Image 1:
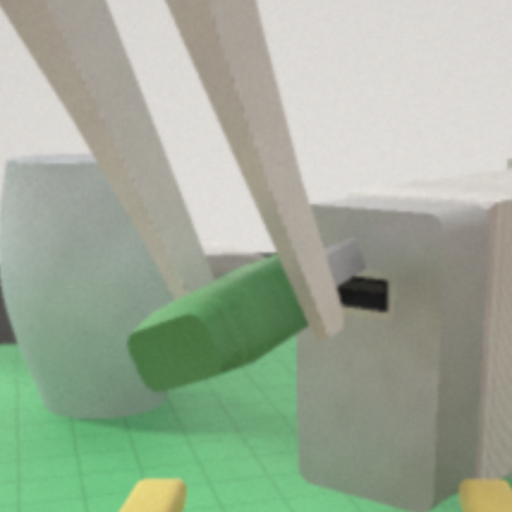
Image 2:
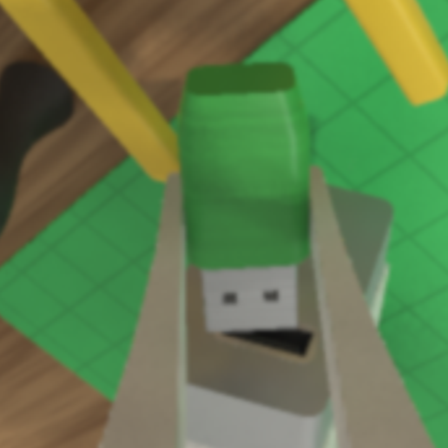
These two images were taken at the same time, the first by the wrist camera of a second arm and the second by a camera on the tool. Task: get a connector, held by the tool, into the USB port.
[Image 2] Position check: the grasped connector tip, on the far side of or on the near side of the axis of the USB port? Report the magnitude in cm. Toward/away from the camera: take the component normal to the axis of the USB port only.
near side, 0.49 cm
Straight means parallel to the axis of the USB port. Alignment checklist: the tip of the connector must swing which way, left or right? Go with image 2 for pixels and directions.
left
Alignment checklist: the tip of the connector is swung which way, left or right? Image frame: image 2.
right
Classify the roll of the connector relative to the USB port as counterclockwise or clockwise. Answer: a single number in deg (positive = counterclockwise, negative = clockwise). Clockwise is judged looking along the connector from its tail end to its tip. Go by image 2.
20
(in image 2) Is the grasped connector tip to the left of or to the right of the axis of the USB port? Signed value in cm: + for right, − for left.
-0.24
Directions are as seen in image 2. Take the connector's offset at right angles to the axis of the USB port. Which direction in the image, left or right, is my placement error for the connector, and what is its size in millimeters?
Left, 2.4 mm
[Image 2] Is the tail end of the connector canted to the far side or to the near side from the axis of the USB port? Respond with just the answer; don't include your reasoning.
far side
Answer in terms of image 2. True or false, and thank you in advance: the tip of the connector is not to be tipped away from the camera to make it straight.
False
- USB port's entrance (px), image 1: (354, 292)
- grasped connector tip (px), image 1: (326, 264)
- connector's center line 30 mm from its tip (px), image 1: (204, 335)
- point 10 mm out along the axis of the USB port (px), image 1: (314, 303)
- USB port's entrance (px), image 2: (267, 333)
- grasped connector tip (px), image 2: (251, 319)
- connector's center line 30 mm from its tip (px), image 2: (242, 125)
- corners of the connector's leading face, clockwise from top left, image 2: (206, 311), (295, 306), (297, 328), (206, 333)
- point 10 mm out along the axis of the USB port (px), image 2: (271, 286)
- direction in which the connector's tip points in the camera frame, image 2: [0.01, 0.79, 0.62]
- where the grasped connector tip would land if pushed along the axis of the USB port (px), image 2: (248, 359)
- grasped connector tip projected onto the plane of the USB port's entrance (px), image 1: (360, 256)
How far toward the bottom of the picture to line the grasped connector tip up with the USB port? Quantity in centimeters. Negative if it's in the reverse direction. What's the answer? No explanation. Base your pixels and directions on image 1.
0.48
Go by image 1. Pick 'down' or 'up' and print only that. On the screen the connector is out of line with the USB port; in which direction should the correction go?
down
